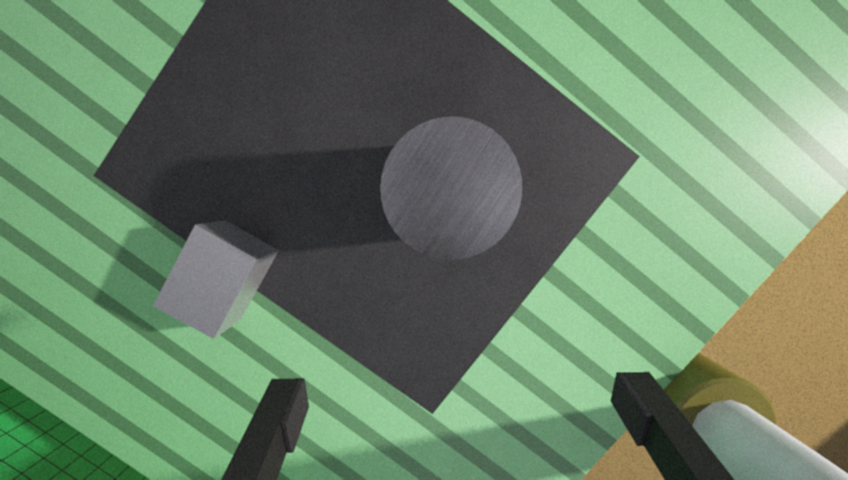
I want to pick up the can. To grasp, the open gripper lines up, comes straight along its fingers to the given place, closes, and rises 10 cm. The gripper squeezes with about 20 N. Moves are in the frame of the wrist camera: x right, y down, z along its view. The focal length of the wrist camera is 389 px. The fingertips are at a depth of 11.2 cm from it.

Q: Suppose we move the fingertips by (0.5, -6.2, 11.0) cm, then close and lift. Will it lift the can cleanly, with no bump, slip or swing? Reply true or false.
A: true
